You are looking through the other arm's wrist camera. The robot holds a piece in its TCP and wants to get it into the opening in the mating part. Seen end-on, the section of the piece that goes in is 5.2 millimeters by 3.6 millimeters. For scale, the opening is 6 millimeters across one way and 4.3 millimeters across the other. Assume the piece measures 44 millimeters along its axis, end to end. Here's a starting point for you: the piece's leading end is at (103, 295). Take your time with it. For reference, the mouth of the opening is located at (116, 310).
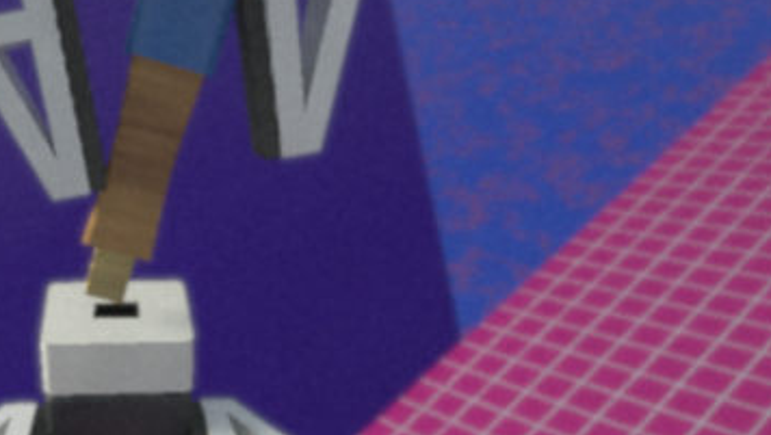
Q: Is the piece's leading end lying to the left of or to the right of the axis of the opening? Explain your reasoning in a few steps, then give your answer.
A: Tip at (103, 295), opening at (116, 310)
Gap along the axis ≈ 3.5 mm
Pushed straight in, it lands at (104, 318)
Its miss has a component of 12.5 px left
Scale that way ≈ 7.16 px/mm
Offset = 12.5 / 7.16 = 1.7 mm
Answer: left
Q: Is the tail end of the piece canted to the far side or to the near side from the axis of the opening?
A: far side
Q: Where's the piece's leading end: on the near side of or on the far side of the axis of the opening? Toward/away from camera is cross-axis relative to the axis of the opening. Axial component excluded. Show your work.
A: Tip at (103, 295), opening at (116, 310)
Gap along the axis ≈ 3.5 mm
Pushed straight in, it lands at (104, 318)
Its miss has a component of 7.7 px to the near side
Scale that way ≈ 3.34 px/mm
Offset = 7.7 / 3.34 = 2.3 mm
Answer: near side
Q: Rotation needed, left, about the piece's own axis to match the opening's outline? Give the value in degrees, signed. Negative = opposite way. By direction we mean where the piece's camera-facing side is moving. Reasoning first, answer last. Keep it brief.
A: Across its tip, its midline runs from (84, 290) to (122, 300)
Matched to the opening, that would run from (84, 291) to (122, 300)
So it's rolled about 1° left
Answer: -1
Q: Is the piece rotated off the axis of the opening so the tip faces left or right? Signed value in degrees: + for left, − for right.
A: 17
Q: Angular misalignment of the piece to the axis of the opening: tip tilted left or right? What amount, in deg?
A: left, 17°
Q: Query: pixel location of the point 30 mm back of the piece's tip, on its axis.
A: (165, 72)
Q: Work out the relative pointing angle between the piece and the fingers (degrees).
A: 26°
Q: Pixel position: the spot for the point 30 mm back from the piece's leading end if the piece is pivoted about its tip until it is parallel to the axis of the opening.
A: (96, 67)
